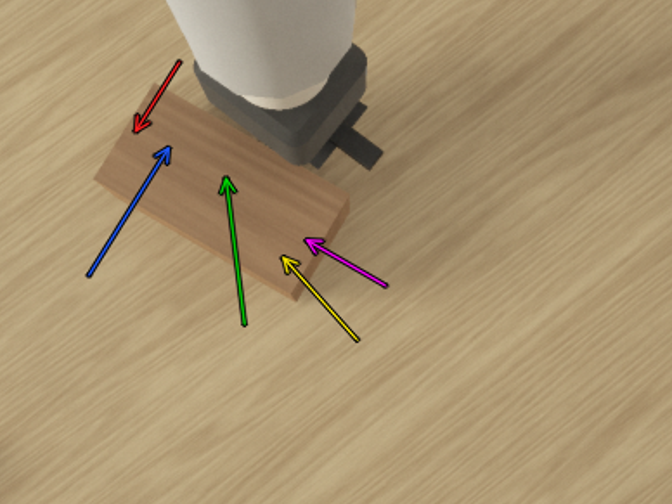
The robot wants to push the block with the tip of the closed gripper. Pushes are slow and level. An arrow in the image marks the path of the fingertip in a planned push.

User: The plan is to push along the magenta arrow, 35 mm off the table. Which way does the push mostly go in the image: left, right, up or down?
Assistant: left

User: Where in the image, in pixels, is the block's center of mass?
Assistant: (227, 196)

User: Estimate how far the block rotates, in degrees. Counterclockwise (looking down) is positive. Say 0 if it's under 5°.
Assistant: 0
